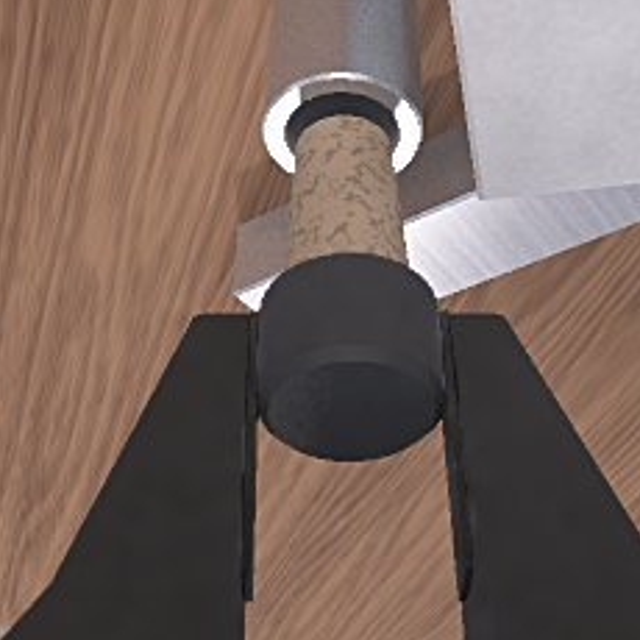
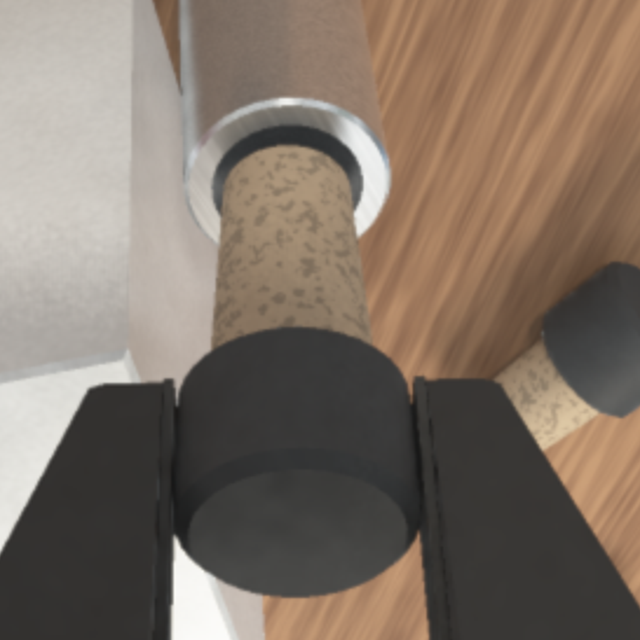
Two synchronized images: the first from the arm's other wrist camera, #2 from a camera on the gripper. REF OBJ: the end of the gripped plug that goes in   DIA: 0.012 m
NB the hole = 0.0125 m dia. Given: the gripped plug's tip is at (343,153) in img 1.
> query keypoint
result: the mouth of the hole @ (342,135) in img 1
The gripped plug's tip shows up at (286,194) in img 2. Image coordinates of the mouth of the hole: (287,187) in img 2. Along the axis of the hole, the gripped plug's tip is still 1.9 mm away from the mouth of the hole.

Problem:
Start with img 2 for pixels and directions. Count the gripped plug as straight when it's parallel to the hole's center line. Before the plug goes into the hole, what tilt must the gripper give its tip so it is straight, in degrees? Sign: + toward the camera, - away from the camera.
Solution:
-5°

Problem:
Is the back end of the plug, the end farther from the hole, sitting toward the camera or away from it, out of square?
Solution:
Away from it

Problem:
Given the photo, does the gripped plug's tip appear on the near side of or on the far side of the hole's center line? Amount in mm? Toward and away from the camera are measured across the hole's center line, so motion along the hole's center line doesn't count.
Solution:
Near side, 1 mm

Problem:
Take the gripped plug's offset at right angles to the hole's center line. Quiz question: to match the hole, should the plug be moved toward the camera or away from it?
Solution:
Away from it

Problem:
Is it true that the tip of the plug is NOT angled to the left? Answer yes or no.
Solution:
yes

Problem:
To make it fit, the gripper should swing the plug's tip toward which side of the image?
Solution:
Left
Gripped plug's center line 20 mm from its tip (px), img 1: (347,293)
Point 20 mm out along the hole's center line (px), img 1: (338,284)
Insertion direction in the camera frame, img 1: [0.02, -0.81, 0.58]
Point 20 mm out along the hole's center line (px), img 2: (303,352)
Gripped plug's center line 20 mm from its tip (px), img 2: (292,379)
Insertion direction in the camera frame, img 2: [-0.05, -0.70, 0.71]
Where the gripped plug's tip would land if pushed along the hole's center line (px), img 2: (285,180)
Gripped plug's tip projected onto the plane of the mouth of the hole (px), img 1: (343,140)

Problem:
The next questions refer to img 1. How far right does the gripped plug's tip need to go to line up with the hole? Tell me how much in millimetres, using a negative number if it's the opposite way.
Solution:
0

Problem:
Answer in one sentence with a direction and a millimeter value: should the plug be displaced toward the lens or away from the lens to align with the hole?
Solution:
It should be displaced 1 mm toward the lens.

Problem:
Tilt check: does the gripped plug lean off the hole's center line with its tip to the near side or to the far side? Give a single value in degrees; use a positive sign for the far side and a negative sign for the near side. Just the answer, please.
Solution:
+5
